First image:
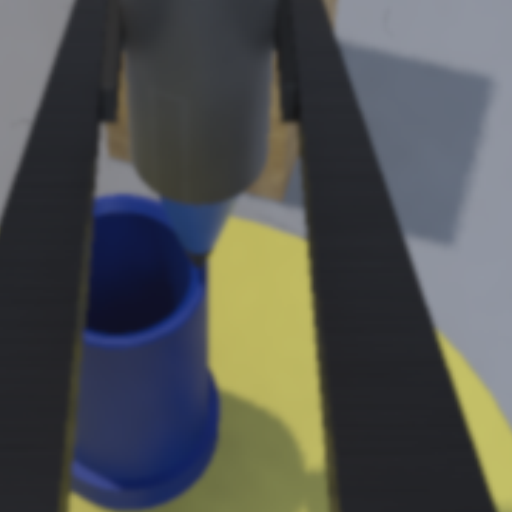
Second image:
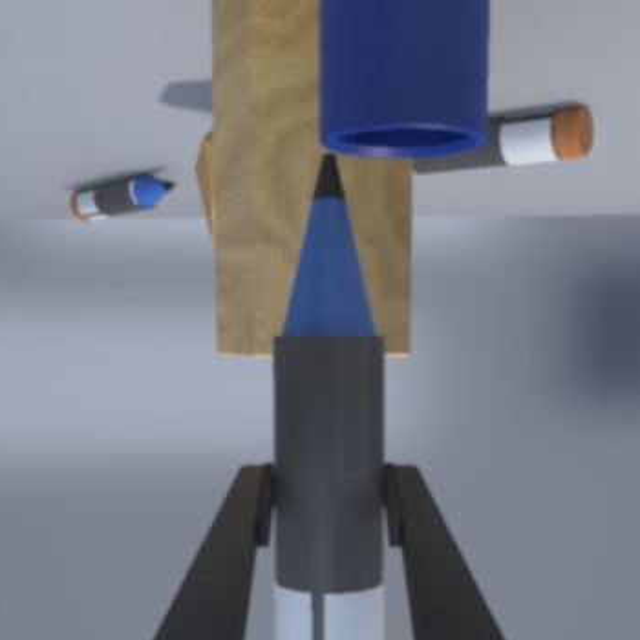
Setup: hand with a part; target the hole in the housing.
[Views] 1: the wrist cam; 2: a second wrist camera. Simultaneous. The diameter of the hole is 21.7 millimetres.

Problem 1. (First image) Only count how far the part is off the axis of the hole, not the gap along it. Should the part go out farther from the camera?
Yes
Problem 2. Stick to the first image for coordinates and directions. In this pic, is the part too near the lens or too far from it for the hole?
Too near
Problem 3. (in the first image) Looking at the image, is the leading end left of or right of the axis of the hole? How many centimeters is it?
right, 1.18 cm
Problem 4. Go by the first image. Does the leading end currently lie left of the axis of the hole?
no
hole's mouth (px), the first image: (119, 266)
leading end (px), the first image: (199, 263)
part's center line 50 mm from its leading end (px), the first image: (199, 46)
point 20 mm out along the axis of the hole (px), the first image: (114, 189)
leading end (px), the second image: (329, 154)
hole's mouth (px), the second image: (402, 143)
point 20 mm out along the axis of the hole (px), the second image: (401, 270)
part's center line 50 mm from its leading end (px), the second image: (329, 463)
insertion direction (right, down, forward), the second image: [0.00, -0.99, -0.15]
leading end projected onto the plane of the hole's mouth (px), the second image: (329, 143)
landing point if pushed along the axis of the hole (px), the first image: (199, 269)
